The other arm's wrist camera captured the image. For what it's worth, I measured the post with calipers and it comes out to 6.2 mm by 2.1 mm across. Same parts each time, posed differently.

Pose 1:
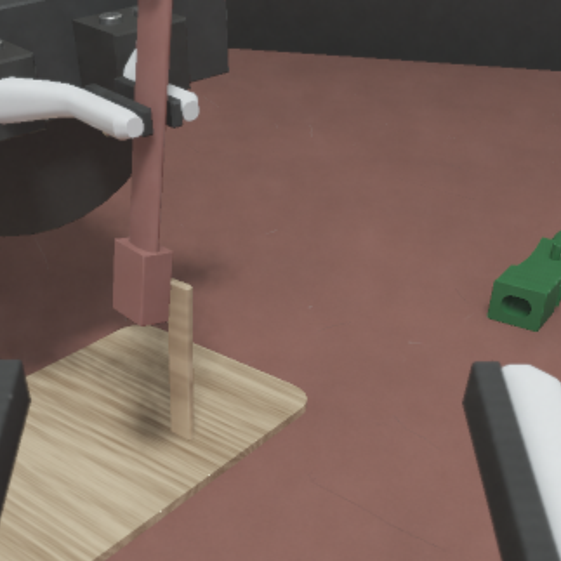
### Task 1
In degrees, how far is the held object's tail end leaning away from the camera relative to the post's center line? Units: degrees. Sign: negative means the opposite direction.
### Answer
5
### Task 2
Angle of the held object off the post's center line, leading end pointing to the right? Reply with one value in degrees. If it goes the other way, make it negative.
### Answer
-5
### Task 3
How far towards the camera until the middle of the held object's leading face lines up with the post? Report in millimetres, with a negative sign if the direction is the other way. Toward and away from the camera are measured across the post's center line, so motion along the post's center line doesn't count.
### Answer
-18.1
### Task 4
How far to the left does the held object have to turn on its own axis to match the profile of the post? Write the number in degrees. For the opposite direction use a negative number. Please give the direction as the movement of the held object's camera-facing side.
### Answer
-14
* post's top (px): (179, 282)
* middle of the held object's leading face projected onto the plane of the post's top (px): (140, 323)
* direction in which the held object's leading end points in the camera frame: [-0.09, 0.87, 0.48]

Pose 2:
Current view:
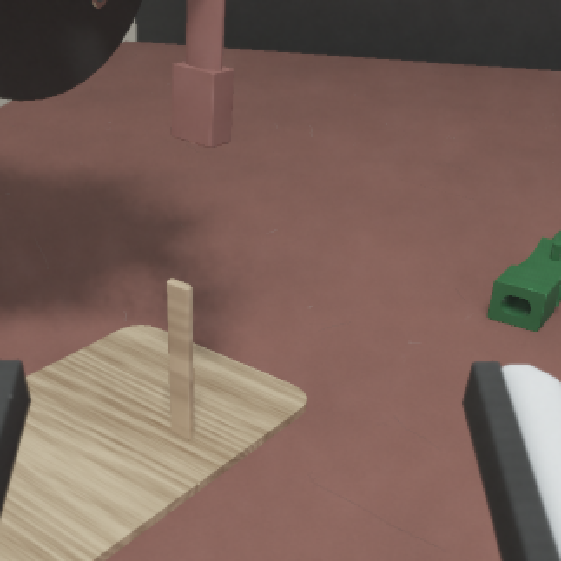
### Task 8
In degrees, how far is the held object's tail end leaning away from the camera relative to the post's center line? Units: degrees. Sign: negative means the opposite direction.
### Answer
1
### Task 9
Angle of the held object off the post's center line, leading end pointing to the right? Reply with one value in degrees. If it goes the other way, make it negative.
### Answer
-2
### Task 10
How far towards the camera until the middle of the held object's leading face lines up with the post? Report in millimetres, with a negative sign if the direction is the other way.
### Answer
6.6
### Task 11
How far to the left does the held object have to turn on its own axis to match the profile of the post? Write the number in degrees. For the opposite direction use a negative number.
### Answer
0
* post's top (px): (179, 282)
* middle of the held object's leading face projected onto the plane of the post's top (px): (201, 269)
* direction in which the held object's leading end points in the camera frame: [-0.06, 0.84, 0.55]

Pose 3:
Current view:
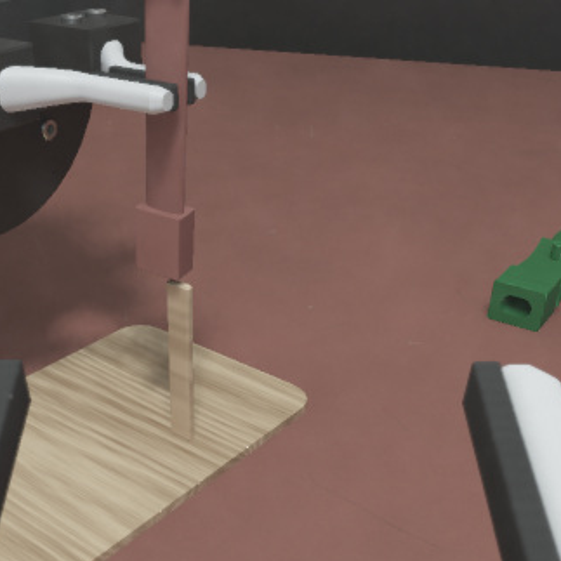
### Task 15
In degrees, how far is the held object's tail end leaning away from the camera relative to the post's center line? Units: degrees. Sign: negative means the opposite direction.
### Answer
-4
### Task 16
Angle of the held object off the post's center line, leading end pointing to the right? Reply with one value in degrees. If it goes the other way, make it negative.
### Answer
-2
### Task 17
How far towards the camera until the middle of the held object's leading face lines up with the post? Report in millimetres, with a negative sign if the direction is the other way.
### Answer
2.0
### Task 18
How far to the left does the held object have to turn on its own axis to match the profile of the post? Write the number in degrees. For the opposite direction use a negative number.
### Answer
12
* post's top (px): (179, 282)
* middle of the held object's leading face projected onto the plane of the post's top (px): (164, 278)
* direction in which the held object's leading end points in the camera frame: [-0.06, 0.79, 0.62]

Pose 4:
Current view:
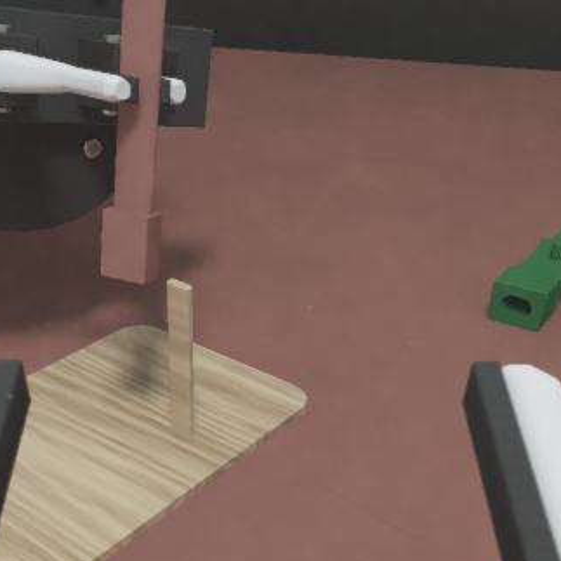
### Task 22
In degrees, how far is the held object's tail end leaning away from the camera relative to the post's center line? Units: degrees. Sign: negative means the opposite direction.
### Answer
9
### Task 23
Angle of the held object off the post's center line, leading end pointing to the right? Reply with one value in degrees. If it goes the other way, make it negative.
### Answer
-6
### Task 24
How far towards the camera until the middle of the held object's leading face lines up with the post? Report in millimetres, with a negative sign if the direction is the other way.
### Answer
-0.1
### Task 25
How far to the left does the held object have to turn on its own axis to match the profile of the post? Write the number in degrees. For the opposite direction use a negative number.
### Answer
15
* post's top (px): (179, 282)
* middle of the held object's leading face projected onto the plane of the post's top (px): (129, 283)
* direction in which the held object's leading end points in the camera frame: [-0.10, 0.91, 0.41]

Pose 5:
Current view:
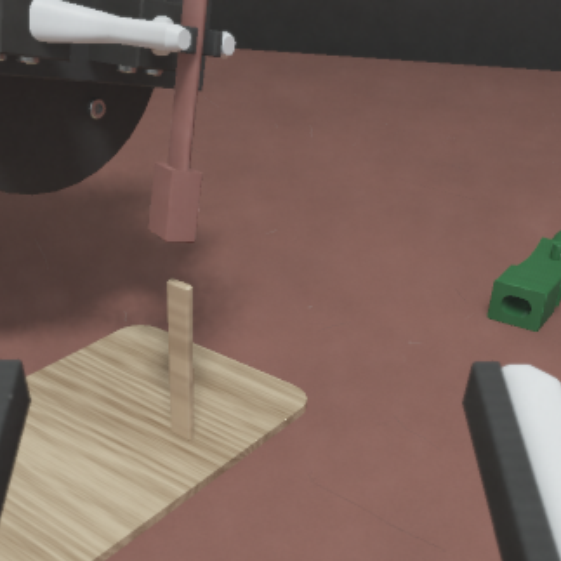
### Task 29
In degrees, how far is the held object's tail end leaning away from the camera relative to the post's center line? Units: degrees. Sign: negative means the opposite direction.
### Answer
10
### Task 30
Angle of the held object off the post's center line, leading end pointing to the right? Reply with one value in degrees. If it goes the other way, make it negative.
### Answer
-7
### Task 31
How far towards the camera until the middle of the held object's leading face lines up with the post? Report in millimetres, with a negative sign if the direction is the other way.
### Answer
0.3
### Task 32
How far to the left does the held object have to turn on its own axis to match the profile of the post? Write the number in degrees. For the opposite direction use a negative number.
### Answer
-27
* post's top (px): (179, 282)
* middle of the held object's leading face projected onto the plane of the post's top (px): (172, 282)
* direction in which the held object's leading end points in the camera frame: [-0.13, 0.91, 0.39]

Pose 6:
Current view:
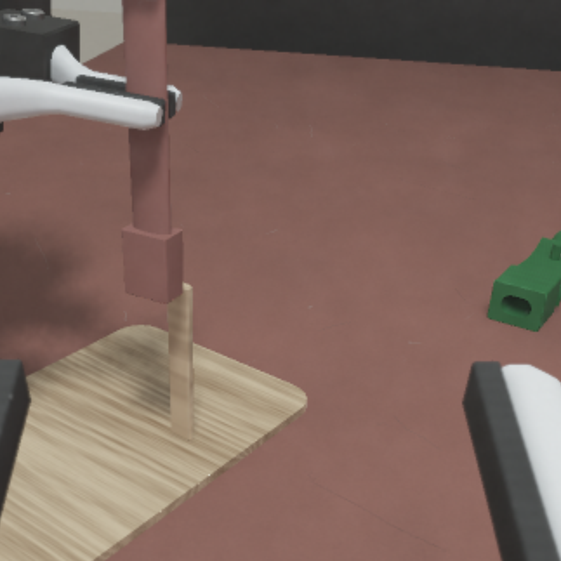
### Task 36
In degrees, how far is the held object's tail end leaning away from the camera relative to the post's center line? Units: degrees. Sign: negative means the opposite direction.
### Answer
0
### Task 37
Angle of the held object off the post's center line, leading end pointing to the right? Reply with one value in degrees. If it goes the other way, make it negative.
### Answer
0
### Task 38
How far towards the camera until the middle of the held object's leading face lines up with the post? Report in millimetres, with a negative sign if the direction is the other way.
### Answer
-5.3
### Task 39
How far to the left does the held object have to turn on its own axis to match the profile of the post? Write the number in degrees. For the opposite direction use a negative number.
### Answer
9
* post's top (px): (179, 282)
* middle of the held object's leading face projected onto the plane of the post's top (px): (154, 294)
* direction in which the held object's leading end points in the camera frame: [-0.02, 0.83, 0.56]

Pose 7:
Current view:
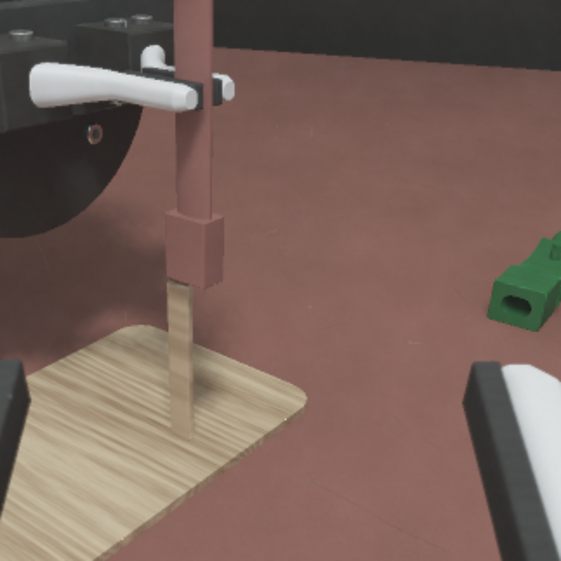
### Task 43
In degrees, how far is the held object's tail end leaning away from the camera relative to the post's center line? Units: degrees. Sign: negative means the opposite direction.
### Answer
2
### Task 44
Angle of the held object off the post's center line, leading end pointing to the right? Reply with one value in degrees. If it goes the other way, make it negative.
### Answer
0
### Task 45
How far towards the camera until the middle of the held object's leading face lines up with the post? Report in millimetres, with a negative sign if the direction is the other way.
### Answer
-2.6
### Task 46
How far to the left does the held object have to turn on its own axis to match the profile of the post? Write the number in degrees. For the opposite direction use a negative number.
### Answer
0
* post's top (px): (179, 282)
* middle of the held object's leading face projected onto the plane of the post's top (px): (194, 287)
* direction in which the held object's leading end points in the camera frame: [-0.02, 0.85, 0.52]

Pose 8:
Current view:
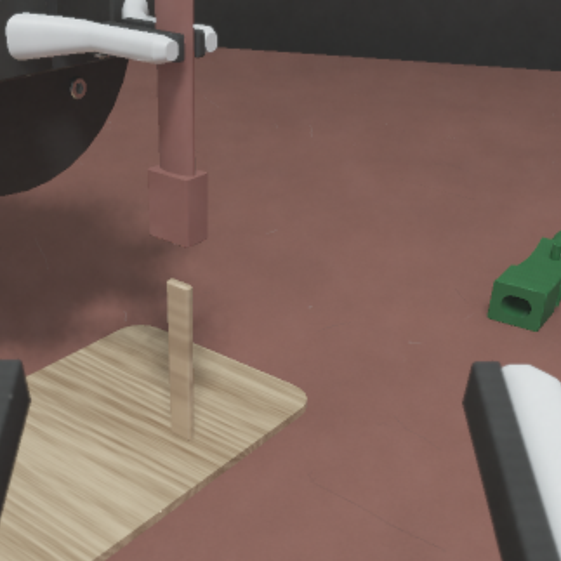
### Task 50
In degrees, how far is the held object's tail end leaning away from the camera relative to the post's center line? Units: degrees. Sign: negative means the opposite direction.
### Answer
0
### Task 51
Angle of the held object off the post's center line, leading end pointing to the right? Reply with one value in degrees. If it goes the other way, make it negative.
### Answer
0
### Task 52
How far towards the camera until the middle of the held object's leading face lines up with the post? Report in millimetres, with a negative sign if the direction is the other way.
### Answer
0.0
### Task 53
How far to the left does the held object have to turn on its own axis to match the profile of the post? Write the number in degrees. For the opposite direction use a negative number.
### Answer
0
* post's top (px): (179, 282)
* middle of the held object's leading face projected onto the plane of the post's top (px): (179, 282)
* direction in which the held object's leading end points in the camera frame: [-0.02, 0.83, 0.56]
